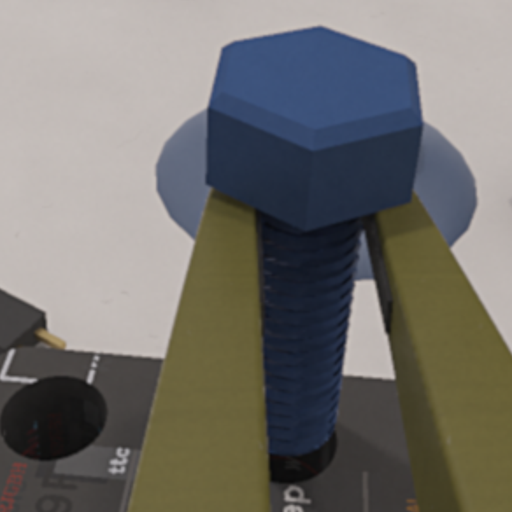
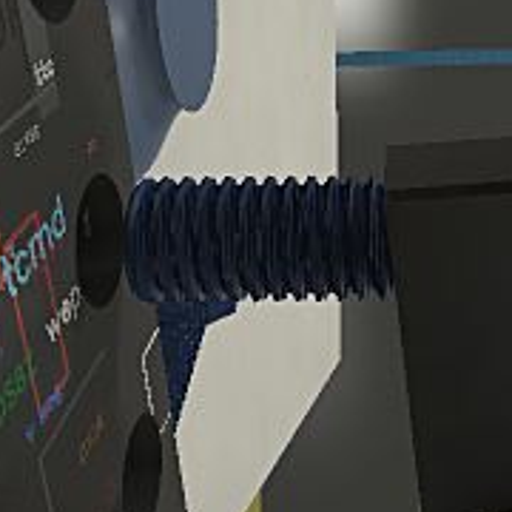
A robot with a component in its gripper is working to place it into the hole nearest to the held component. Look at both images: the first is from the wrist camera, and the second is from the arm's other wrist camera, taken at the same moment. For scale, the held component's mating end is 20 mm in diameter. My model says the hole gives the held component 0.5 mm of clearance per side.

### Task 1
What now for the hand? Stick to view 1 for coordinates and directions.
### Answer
It's lined up and straight, so push it straight in.
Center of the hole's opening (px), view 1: (284, 437)
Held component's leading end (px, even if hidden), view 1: (285, 415)
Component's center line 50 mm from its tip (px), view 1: (305, 210)
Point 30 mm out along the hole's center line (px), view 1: (294, 326)
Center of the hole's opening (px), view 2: (101, 240)
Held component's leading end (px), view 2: (143, 239)
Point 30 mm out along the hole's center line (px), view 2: (294, 238)
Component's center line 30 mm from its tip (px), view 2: (336, 237)
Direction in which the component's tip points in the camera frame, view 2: [-1.00, 0.01, 0.02]
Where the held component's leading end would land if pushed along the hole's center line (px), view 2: (101, 240)
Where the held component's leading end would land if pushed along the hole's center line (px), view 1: (283, 437)

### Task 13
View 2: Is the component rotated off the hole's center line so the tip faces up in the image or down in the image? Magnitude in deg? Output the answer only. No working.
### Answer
0°

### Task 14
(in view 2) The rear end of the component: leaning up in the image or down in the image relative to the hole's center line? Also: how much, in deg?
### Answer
0°
